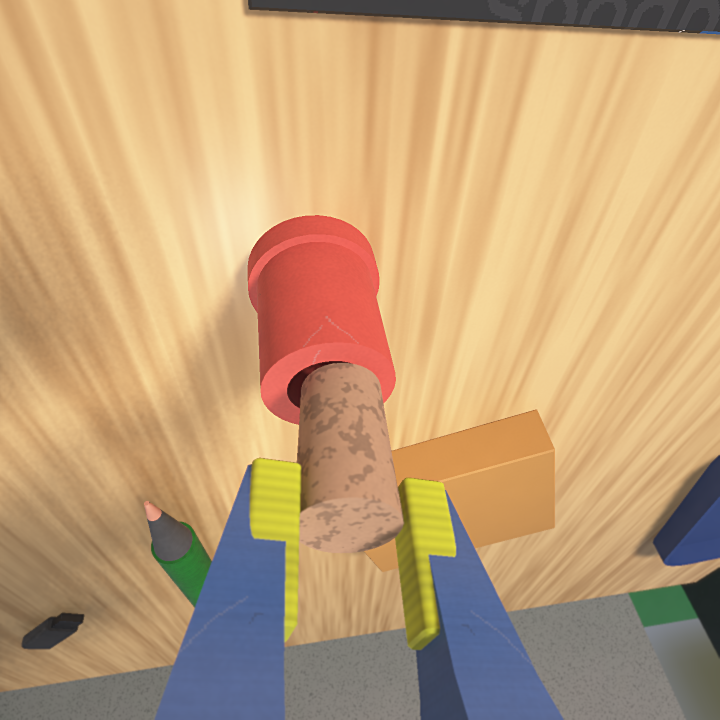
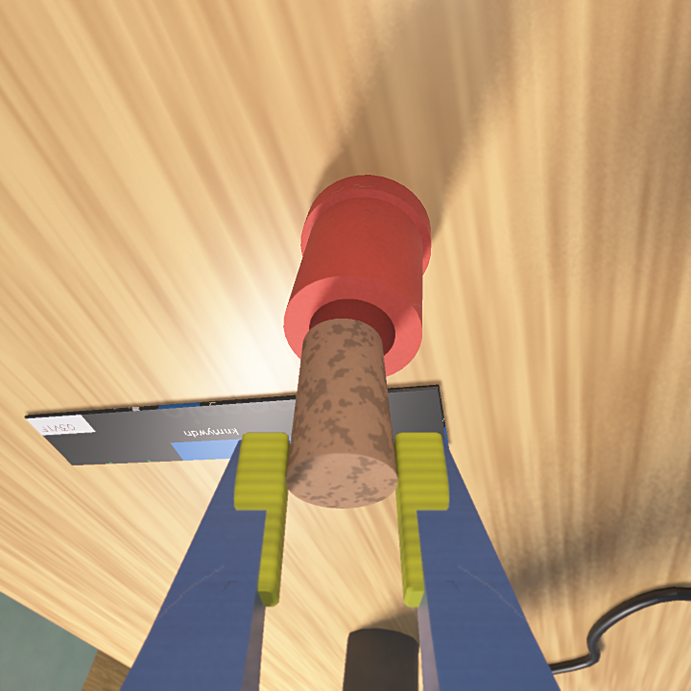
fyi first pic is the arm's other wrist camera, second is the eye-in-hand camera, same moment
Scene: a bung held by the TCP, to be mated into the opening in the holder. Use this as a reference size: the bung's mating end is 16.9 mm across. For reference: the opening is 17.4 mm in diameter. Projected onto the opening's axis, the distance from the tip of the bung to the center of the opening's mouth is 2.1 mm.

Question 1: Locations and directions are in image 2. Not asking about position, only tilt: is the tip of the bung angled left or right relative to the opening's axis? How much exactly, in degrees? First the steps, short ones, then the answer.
Tip at [342, 347]
20 mm back along its center line: [342, 432]
If it were straight, that would be at [328, 427]
The difference has a component of 14.0 px right
At about 5.83 px/mm, that's 14.0 / 5.83 = 2.4 mm
Its tail end leans asin(2.4 / 20) = 7° that way, so its tip points left
Final answer: 7 degrees left
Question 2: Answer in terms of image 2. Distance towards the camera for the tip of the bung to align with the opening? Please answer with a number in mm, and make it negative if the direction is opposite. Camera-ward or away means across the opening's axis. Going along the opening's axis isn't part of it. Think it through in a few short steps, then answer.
Image 2: tip at [342, 347], opening at [351, 333]
Image 1: tip at [341, 391], opening at [329, 388]
Let g be the gap along the axis, d the offset away from image 2's camera, and s the offset to the right in image 2
s ≈ -1.4 mm
In image 2 it looks 3.1 mm out along the axis: 0.67 g + 0.74 d + 0.01 s = 3.1
In image 1 it looks 0.9 mm out along the axis: 0.8 g - 0.54 d - 0.28 s = 0.9
Solving: g = 2.2 mm, d = 2.3 mm
Final answer: +2.3
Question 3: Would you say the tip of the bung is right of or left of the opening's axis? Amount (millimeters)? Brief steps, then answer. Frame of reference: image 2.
Tip at [342, 347], opening at [351, 333]
Gap along the axis ≈ 2.1 mm
Pushed straight in, it lands at [343, 340]
Its miss has a component of 6.9 px left
Scale that way ≈ 4.97 px/mm
Offset = 6.9 / 4.97 = 1.4 mm
Final answer: 1.4 mm left
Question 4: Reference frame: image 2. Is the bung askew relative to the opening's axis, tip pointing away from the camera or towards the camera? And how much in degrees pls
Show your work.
If it were straight, the bung would be seen about 44° from end-on
It's seen about 47° from end-on
Its tail end leans 47 - 44 = 3° away from the camera, so its tip points towards the camera
Final answer: 3 degrees towards
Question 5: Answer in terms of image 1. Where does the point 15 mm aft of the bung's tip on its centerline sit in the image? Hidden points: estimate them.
[344, 452]
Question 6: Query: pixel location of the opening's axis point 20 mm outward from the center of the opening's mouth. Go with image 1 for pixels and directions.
[341, 475]
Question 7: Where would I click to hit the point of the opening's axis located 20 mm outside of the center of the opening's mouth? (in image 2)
[339, 410]
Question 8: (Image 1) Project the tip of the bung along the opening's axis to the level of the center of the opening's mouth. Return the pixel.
[339, 383]
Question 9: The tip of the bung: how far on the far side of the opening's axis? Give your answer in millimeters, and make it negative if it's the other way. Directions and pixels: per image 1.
-1.3
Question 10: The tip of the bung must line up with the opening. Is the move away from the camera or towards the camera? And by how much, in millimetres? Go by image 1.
1.3 mm away
